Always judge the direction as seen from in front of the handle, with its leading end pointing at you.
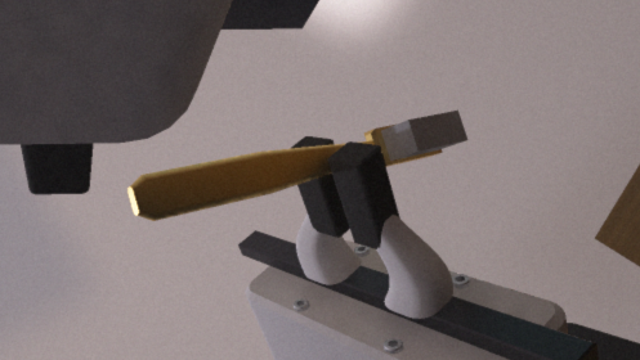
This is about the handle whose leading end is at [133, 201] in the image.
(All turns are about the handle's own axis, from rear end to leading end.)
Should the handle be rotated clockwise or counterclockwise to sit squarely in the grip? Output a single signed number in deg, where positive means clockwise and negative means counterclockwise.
25
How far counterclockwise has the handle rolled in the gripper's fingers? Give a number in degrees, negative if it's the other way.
25
